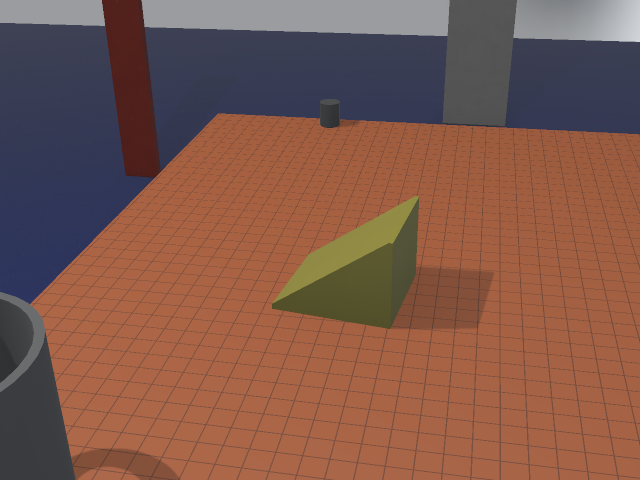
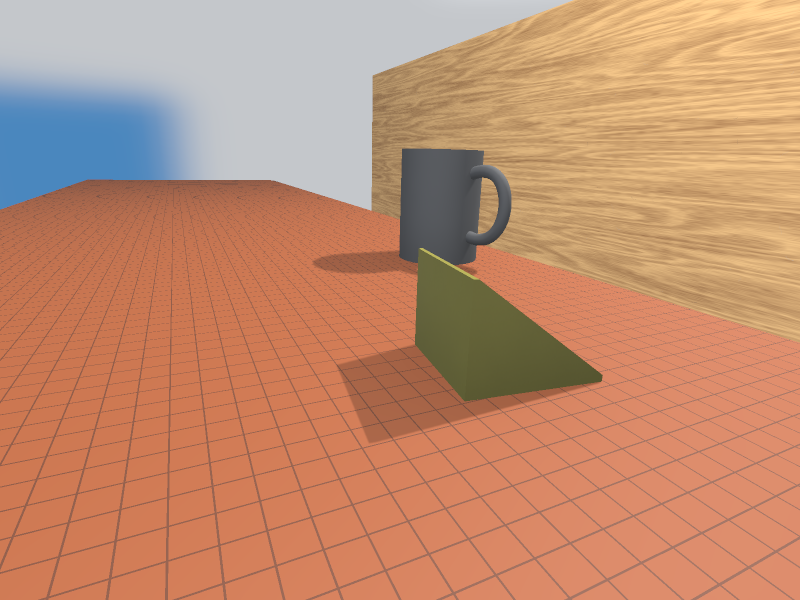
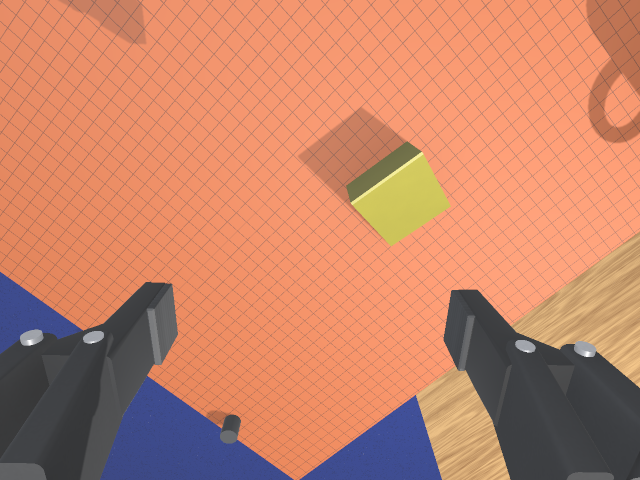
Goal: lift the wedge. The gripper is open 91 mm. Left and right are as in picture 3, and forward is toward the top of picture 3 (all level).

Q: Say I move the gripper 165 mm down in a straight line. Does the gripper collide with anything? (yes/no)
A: yes
